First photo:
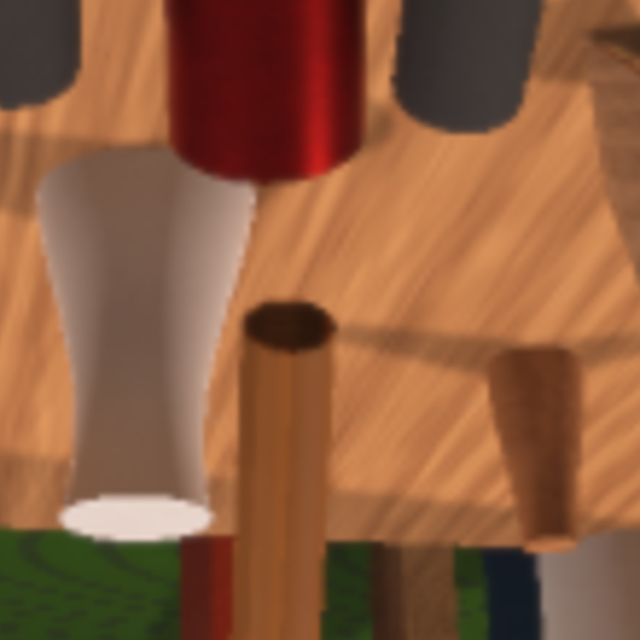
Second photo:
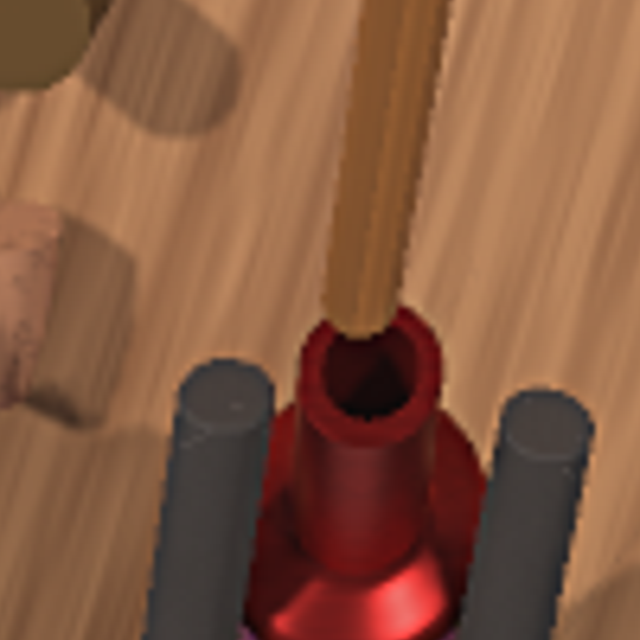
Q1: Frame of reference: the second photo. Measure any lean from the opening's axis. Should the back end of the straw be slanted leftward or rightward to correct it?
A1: It should be slanted leftward.
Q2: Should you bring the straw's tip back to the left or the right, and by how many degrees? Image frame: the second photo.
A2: The right, 2°
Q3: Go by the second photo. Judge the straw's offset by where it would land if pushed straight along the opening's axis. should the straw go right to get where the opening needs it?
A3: yes
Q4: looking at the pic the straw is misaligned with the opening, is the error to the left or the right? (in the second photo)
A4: to the left
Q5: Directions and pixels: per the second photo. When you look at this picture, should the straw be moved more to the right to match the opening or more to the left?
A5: right
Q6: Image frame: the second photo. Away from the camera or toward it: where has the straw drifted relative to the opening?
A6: Toward it
